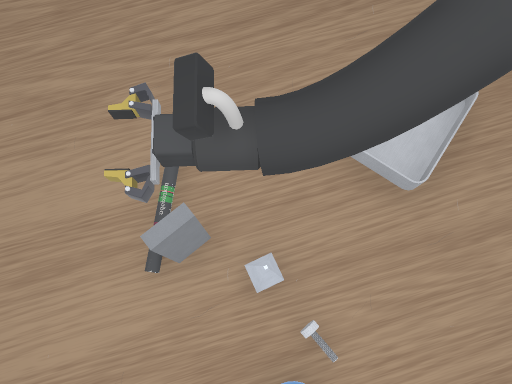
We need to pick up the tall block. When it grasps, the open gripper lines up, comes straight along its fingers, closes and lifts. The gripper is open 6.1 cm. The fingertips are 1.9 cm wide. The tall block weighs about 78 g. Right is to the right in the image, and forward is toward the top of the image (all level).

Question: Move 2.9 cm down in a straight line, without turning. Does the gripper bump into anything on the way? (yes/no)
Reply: no
